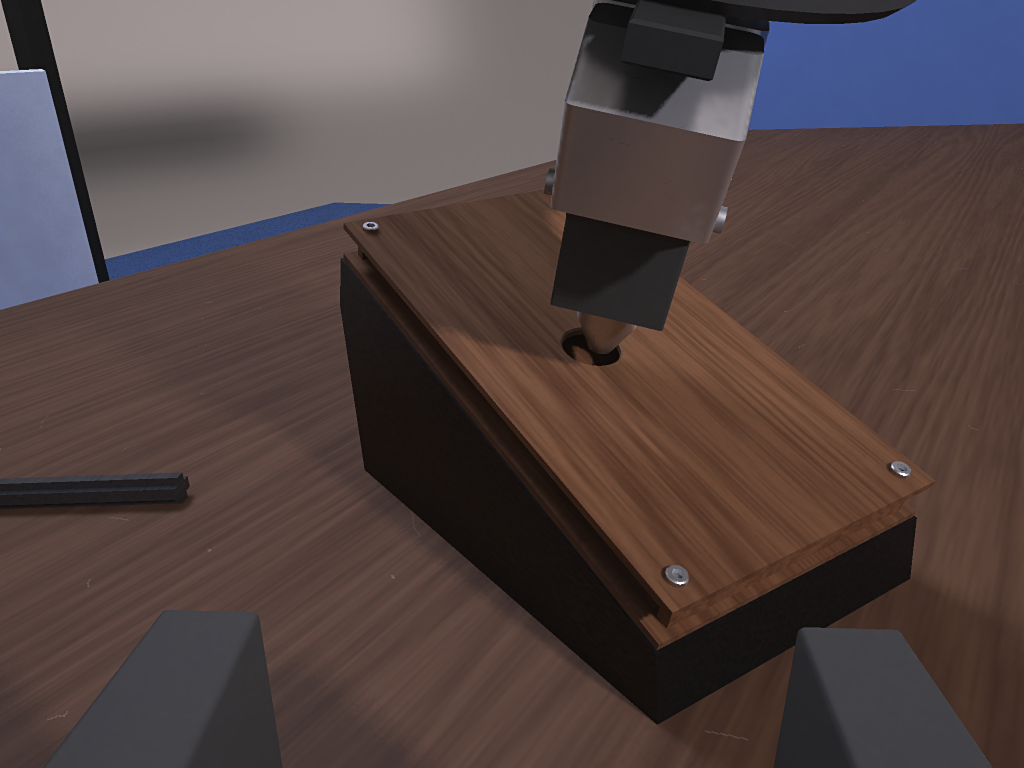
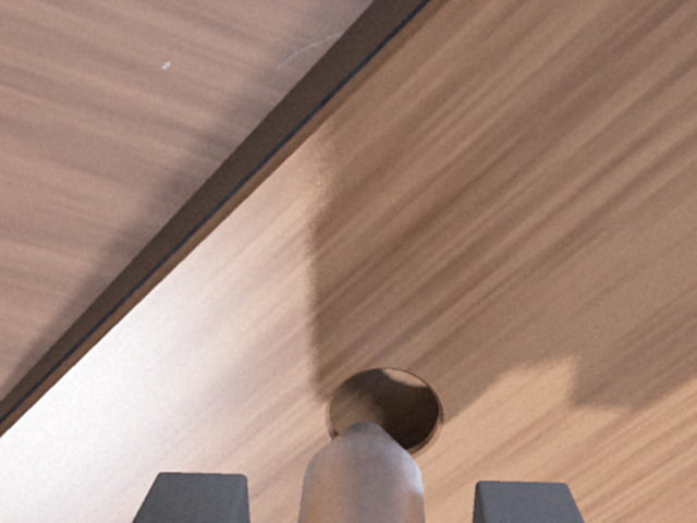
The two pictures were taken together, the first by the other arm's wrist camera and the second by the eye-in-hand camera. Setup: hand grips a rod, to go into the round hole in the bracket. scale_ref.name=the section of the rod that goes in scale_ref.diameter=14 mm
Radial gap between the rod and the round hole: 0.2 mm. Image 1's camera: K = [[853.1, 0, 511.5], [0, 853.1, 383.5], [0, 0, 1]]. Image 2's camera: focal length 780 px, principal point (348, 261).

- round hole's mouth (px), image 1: (591, 345)
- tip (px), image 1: (600, 346)
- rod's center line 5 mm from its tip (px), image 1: (604, 329)
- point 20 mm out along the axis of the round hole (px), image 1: (608, 275)
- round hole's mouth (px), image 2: (384, 418)
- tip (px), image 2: (364, 440)
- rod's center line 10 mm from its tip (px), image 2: (362, 494)
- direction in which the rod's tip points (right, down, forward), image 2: [0.04, -0.42, 0.91]
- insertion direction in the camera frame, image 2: [0.04, -0.42, 0.91]
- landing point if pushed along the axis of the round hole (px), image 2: (364, 430)
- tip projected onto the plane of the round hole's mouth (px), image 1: (598, 353)
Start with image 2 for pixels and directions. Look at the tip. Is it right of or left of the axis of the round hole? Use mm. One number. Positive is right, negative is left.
-2
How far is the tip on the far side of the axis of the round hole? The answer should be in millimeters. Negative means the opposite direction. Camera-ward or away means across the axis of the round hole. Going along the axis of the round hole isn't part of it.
2
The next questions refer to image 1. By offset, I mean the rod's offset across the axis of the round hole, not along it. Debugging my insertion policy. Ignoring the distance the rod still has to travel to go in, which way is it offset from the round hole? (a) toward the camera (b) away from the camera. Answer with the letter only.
a
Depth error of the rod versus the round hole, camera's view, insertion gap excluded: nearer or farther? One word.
nearer
